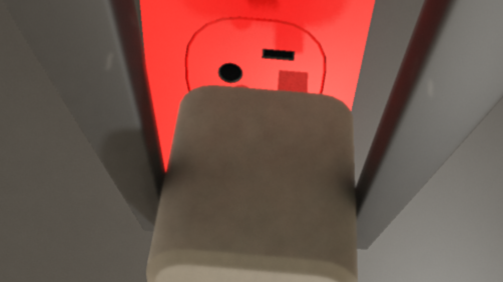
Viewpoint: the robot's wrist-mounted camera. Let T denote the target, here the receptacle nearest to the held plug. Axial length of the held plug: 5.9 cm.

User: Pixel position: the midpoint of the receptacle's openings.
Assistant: (254, 75)
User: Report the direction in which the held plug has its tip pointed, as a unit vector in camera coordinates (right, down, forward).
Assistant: [0.07, -0.80, 0.60]
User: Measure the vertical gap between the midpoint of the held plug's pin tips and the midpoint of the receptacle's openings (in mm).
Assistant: 11.2 mm
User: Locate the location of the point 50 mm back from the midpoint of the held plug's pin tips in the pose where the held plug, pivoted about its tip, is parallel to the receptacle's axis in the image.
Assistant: (252, 274)
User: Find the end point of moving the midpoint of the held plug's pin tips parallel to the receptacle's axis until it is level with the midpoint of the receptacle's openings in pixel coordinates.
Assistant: (270, 62)
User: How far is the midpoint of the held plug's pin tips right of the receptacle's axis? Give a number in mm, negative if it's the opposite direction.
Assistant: +3.4
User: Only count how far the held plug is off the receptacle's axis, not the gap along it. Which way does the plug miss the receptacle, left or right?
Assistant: right
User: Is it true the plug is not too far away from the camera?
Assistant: Yes
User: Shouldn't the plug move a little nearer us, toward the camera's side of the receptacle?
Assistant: No
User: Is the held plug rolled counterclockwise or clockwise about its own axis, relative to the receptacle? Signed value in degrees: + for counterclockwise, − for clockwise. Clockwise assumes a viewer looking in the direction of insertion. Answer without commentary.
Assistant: 0
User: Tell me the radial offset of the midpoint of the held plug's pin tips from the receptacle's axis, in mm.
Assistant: 5.2 mm
